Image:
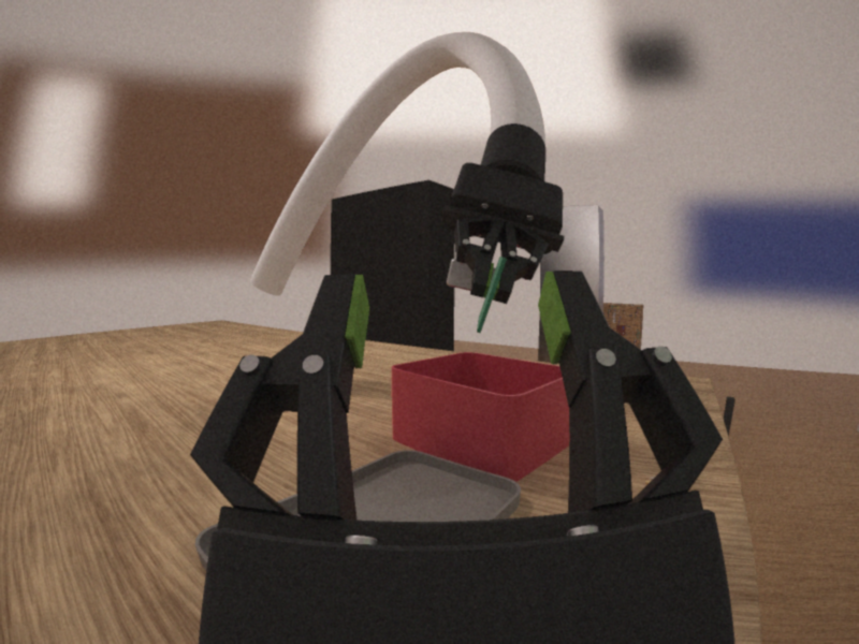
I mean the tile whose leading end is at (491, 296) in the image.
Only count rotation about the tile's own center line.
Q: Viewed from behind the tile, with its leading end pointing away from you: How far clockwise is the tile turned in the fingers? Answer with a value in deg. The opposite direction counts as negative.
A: -5
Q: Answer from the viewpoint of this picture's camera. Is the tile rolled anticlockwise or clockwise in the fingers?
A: clockwise
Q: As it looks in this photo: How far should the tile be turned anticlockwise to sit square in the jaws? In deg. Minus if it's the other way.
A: +5
